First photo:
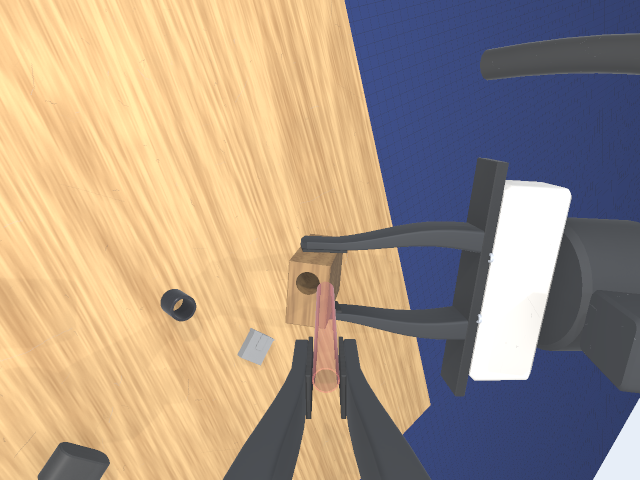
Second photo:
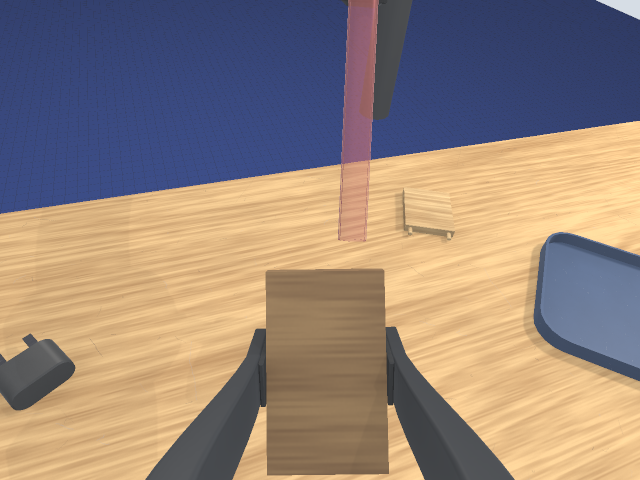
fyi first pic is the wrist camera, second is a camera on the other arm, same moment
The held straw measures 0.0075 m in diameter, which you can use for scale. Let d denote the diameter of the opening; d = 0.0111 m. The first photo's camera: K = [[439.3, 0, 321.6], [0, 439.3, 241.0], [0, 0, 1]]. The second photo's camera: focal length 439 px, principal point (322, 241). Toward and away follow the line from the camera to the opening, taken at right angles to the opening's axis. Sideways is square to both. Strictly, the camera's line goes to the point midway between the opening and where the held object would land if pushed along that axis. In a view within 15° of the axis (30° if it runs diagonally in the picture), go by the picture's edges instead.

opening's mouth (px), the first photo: (307, 283)
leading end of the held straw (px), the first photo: (325, 289)
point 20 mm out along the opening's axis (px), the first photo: (298, 300)
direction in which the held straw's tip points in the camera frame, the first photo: [0.01, -0.22, 0.98]
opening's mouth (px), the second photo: (346, 268)
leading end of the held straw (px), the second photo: (351, 240)
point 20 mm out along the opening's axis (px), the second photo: (345, 198)
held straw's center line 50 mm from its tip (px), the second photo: (361, 43)
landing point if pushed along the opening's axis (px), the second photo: (352, 268)
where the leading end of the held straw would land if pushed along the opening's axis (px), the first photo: (328, 283)
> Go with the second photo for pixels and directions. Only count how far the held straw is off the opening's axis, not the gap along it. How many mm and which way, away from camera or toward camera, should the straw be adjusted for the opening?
9.2 mm away from the camera.
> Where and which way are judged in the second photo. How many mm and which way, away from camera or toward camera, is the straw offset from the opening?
9.2 mm toward the camera.
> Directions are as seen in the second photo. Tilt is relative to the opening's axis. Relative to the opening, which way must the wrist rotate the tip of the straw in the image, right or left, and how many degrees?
Right, 4 degrees
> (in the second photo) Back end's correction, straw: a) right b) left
b
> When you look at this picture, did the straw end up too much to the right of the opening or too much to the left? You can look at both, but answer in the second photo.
right
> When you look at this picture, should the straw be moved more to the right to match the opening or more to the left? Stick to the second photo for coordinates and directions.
left
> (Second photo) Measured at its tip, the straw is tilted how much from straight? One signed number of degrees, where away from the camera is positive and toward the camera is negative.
+9°
